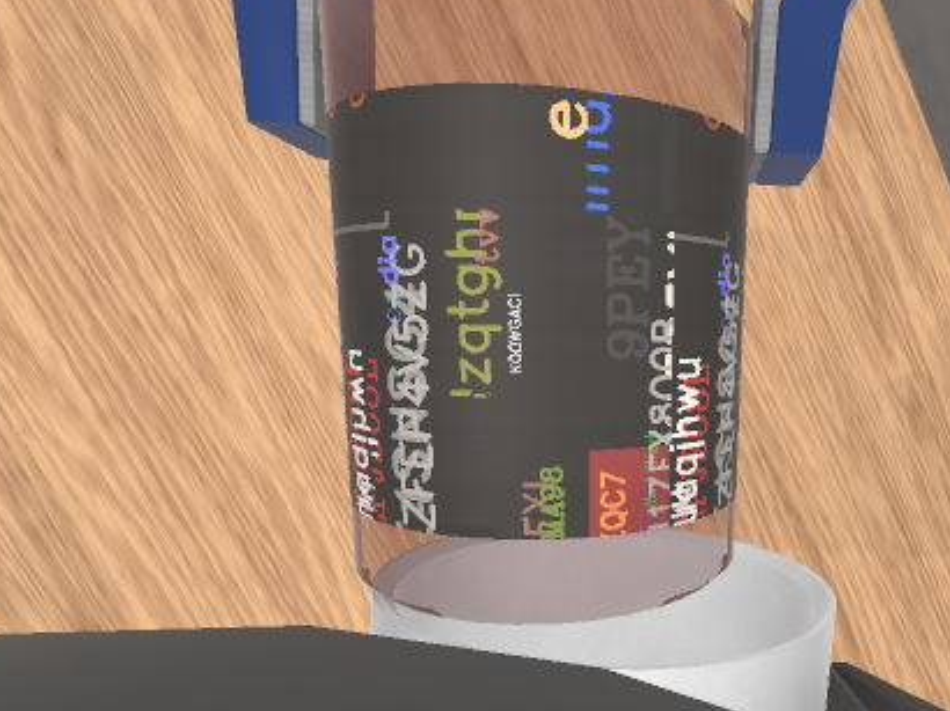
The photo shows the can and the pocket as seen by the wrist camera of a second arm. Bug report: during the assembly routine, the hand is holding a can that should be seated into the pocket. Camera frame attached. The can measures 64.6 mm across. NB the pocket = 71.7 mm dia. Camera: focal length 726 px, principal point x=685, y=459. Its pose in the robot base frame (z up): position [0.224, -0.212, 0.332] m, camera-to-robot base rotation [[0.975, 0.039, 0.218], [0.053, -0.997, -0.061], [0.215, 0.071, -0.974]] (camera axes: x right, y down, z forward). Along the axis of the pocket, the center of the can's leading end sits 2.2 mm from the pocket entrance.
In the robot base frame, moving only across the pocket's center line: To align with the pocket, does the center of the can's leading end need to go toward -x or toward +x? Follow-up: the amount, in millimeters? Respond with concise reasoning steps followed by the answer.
Move to the right ≈ 10.5 mm, along [1.00, -0.01, 0.09]
Move away from the viewer ≈ -3.7 mm, along [0.09, 0.08, -0.99]
x: 10.5 × 1.0 + -3.7 × 0.09 = 10.2 mm
Answer: +x, 10.2 mm
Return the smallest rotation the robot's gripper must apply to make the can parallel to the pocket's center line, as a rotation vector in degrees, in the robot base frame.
[-2, 0, -3]
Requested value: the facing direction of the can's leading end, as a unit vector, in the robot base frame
[0.06, -0.99, -0.12]
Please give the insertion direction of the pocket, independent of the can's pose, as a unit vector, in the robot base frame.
[0.00, -1.00, -0.08]
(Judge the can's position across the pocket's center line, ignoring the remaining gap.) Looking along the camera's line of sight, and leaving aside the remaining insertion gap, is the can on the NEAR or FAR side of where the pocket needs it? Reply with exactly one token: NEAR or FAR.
FAR
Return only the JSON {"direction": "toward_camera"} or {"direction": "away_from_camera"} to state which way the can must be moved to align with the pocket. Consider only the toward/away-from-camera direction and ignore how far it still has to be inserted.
{"direction": "toward_camera"}
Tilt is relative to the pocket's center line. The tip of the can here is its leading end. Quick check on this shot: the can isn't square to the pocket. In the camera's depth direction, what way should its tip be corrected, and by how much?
Toward the camera, 3°
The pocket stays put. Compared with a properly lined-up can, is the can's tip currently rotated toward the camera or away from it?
The tip is rotated 3° away from the camera.
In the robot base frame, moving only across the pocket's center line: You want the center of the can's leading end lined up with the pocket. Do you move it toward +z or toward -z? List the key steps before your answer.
Move to the right ≈ 10.5 mm, along [1.00, -0.01, 0.09]
Move away from the viewer ≈ -3.7 mm, along [0.09, 0.08, -0.99]
z: 10.5 × 0.09 + -3.7 × -0.99 = 4.6 mm
Answer: +z
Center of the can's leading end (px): x=553, y=554
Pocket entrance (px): x=611, y=574
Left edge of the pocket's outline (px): x=400, y=568
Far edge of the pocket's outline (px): x=607, y=526
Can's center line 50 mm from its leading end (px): x=550, y=266
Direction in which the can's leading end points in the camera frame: [-0.03, 0.98, 0.19]
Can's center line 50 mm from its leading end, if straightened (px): x=566, y=268
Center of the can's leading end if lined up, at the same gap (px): x=612, y=562
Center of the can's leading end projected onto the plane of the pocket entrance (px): x=552, y=566
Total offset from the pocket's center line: 11.2 mm
